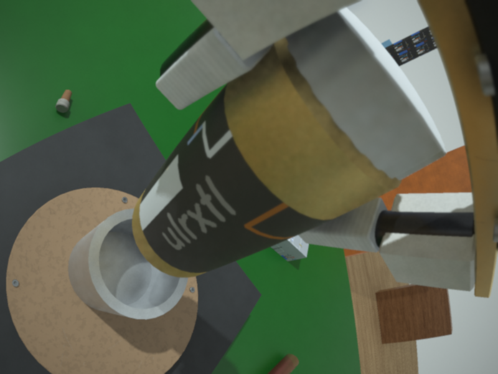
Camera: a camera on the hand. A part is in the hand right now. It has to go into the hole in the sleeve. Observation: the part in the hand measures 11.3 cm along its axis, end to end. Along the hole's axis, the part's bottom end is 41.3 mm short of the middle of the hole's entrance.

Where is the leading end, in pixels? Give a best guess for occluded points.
(179, 228)
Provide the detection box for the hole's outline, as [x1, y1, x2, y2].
[99, 218, 180, 308]
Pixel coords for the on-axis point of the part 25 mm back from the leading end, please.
(202, 210)
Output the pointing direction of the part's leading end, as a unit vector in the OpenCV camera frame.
[-0.61, 0.43, 0.67]
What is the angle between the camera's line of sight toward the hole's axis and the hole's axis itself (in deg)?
24.8
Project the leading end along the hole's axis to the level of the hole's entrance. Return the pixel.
(144, 242)
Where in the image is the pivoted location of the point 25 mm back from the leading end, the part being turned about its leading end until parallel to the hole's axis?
(210, 216)
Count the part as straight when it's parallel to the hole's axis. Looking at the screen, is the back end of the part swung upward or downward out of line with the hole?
upward
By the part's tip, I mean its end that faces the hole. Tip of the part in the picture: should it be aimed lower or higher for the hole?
higher
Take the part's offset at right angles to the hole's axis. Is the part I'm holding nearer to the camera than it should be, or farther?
It's farther than it should be.
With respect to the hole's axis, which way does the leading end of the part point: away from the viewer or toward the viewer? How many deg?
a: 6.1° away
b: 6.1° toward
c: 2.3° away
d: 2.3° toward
a
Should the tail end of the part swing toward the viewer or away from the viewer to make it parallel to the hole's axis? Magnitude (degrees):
6.1° away
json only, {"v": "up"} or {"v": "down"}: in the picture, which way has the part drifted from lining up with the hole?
{"v": "up"}
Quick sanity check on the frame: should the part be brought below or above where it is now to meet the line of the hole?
Below
